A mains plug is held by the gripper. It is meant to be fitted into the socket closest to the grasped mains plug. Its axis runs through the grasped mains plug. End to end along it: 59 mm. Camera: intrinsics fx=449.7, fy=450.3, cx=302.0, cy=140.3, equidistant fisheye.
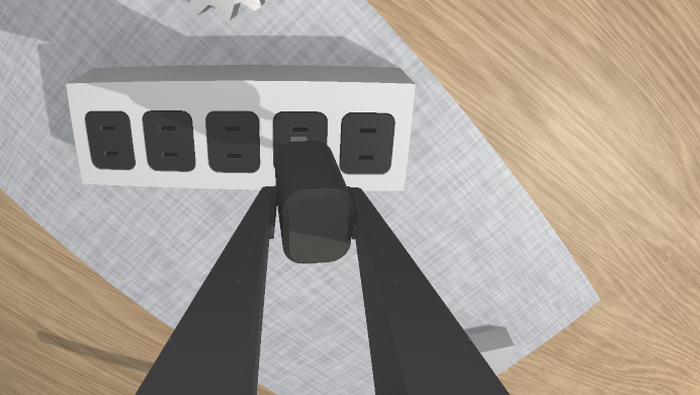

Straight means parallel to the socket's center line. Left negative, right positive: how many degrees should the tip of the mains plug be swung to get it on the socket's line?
6°

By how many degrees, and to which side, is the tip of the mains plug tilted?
6° to the left

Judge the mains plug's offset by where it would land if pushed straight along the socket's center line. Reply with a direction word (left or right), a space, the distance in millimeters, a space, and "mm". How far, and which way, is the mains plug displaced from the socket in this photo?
left 0.7 mm

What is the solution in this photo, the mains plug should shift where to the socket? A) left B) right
B

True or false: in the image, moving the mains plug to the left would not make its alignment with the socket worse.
False
